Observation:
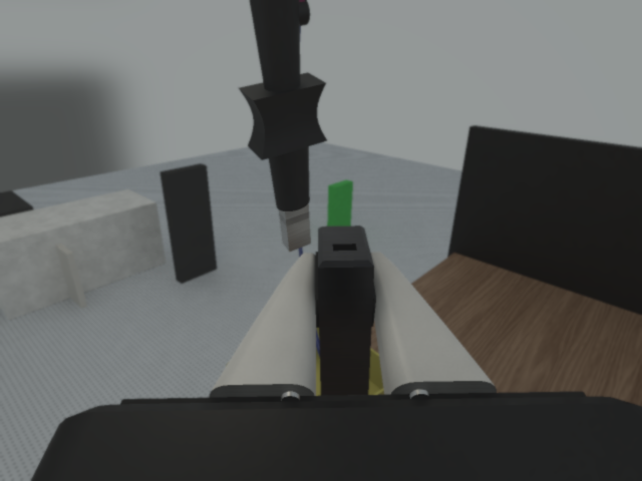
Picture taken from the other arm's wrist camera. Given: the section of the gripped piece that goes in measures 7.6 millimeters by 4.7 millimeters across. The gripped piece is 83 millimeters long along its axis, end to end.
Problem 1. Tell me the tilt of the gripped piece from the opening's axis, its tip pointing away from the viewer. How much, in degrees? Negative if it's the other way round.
15.4
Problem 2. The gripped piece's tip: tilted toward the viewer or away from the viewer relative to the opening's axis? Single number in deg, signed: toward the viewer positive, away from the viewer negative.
-15.4
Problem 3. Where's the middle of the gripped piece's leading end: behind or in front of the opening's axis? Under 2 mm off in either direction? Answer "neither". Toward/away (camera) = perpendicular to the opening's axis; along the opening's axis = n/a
in front
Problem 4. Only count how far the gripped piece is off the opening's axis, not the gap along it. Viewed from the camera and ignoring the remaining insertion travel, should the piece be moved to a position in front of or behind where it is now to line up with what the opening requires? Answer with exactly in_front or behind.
behind
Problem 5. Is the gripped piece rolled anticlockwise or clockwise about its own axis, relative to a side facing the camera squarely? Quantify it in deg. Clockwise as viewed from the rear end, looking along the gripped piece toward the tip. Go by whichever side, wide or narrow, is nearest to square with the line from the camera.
24.2° anticlockwise
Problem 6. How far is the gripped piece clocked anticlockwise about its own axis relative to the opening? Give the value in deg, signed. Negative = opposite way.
29.4
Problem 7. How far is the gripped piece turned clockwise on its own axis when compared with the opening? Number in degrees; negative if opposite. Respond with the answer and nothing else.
-29.4
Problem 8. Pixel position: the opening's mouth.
(344, 247)
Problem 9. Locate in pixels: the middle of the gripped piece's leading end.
(296, 243)
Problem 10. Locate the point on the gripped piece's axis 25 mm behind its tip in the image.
(290, 174)
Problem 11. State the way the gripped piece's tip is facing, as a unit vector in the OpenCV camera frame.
[0.03, 0.76, 0.65]
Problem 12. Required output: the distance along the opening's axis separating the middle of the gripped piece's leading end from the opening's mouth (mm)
10
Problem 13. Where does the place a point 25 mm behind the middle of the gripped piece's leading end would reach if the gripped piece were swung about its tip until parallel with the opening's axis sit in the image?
(293, 165)
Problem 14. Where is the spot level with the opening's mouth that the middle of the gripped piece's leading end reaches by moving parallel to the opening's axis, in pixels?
(298, 272)
